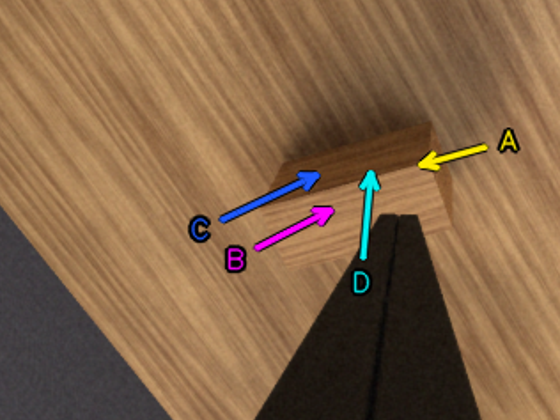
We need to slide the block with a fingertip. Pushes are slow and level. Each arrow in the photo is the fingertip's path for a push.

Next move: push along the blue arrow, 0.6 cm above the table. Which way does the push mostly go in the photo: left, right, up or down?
right

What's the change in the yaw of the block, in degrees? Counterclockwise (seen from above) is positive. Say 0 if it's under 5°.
-13
